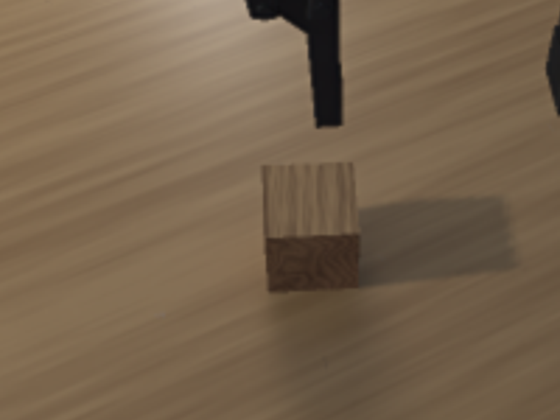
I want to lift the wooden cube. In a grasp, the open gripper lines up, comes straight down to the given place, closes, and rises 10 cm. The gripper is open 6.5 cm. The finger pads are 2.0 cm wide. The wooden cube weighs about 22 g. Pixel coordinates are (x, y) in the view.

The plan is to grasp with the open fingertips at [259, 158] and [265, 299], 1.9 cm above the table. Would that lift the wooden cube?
Yes.
